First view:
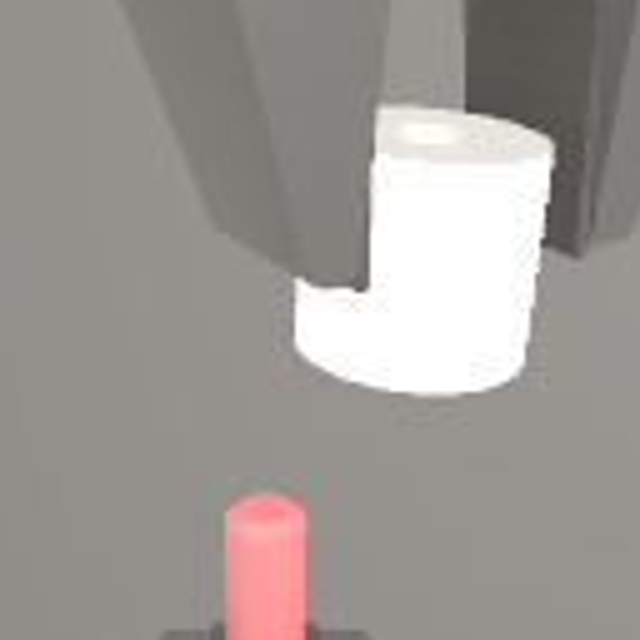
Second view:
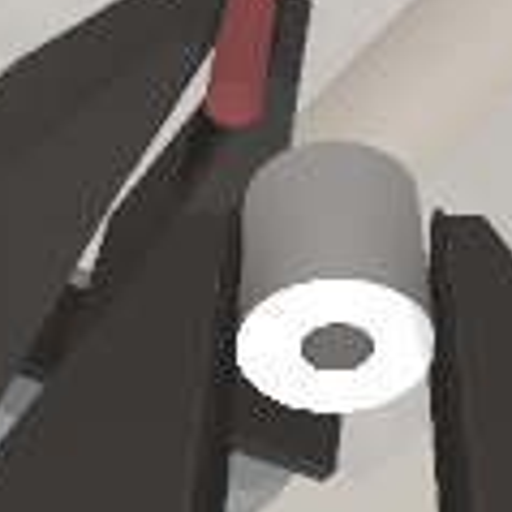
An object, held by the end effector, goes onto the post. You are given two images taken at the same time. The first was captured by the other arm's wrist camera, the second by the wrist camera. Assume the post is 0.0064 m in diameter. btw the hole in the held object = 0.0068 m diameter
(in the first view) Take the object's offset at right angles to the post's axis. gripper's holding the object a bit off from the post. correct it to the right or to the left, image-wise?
to the left
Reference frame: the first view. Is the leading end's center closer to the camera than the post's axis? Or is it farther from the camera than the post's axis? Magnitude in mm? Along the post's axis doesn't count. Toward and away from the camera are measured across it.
4.2 mm farther
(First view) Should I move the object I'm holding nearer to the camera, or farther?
I should move it nearer.
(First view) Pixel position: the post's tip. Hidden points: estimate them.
(265, 507)
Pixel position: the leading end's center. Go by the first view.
(407, 348)
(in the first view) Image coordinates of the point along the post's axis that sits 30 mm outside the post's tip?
(265, 131)
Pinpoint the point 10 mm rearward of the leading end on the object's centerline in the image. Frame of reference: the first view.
(421, 225)
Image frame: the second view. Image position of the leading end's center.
(331, 203)
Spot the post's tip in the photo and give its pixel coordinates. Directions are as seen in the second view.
(231, 109)
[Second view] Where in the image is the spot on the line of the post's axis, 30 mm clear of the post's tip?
(193, 335)
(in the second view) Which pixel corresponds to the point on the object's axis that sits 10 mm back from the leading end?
(334, 283)
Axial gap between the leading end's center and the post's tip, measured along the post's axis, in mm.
12.0 mm
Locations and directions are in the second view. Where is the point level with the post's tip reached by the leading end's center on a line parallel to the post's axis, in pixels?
(335, 124)
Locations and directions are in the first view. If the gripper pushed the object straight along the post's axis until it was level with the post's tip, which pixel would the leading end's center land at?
(402, 485)
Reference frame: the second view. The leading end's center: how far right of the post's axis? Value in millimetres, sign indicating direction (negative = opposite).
11.5
